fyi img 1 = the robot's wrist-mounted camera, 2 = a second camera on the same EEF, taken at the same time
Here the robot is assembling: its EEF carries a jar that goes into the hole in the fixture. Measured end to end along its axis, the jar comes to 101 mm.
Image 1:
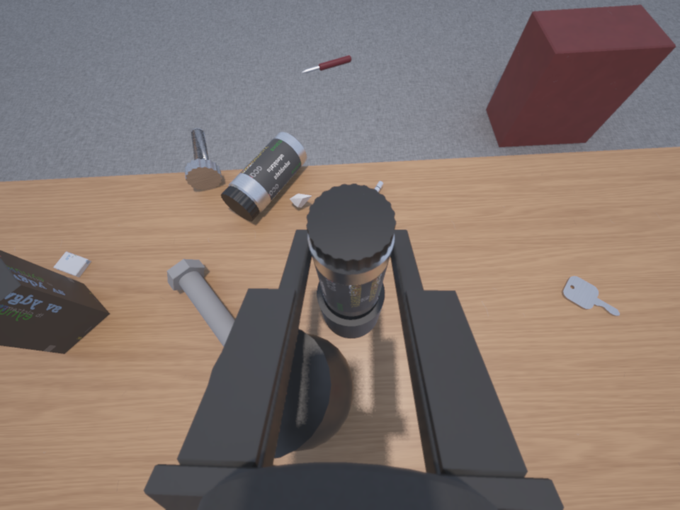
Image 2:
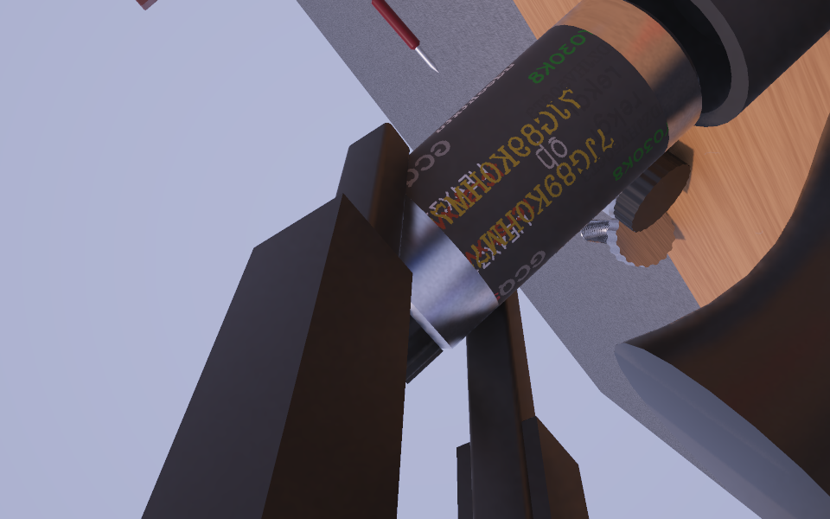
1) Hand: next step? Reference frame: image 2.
It's lined up and straight, so slide it straight in.
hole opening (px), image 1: x=350, y=291
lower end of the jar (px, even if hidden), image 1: x=351, y=288
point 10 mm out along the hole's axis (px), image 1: x=350, y=287
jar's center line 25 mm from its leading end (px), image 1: x=351, y=277
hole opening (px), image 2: x=657, y=46
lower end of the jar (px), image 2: x=637, y=62
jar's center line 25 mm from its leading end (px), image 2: x=569, y=124
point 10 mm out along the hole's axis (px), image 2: x=630, y=71
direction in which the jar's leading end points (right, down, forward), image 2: [0.74, -0.67, 0.06]
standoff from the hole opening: 6.9 mm
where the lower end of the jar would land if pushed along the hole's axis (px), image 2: x=656, y=45
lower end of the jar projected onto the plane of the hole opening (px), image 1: x=351, y=291
